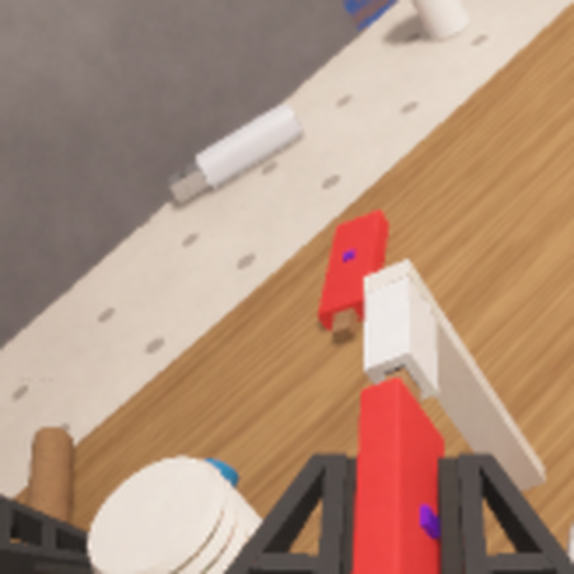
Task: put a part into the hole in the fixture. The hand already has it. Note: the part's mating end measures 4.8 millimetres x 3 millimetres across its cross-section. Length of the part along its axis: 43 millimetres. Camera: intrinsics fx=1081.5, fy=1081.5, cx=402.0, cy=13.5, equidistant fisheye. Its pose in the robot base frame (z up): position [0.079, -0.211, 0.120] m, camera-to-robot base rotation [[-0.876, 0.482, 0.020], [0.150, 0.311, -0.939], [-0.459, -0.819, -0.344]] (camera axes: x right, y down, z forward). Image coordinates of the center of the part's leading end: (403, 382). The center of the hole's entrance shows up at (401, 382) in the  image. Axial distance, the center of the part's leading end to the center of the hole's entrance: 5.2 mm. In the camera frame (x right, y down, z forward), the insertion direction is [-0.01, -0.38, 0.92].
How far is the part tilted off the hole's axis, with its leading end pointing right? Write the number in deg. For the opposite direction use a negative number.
0
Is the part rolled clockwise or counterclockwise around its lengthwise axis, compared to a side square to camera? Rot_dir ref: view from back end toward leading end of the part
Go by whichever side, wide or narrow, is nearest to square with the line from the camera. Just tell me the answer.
counterclockwise
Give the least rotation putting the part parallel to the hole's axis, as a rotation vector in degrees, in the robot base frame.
[0, 0, 0]
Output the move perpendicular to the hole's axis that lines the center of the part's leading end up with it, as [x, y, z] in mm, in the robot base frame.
[2.3, -0.4, -3.9]
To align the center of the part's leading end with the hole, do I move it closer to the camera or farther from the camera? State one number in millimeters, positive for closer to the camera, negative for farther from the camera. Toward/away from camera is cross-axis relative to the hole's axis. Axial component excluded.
-4.5
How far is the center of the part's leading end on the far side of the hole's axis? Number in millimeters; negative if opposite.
-4.5
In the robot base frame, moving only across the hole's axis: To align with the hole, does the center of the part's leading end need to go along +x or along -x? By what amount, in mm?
+x, 2.3 mm
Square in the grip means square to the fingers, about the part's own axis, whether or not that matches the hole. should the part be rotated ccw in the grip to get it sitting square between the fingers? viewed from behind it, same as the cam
no
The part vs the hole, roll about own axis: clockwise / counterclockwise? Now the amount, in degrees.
Hard to tell from this view: probably between 29° clockwise and 4° counterclockwise. A closer look or another angle would help.
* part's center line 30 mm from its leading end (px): (403, 557)
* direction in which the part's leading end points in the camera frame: [0.00, -0.39, 0.92]
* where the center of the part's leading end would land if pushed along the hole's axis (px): (403, 357)
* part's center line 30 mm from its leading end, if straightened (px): (405, 556)
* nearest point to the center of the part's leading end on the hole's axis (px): (401, 407)
